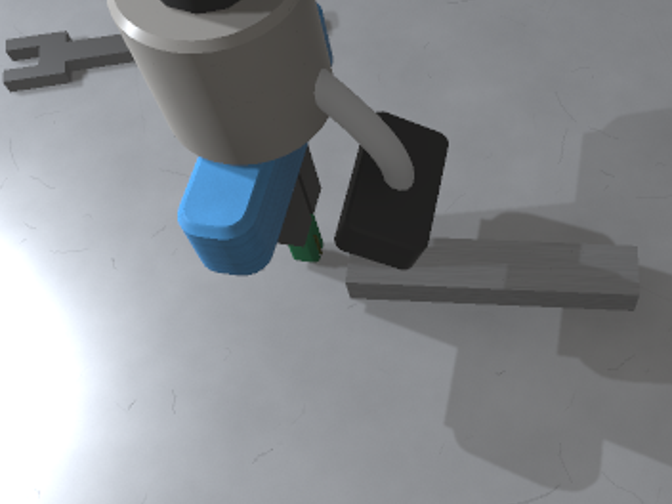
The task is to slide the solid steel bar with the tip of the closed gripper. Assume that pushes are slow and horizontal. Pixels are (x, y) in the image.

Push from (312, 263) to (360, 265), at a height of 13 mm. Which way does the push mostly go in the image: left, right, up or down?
right

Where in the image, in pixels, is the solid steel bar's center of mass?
(492, 272)

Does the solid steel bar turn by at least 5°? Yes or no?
No
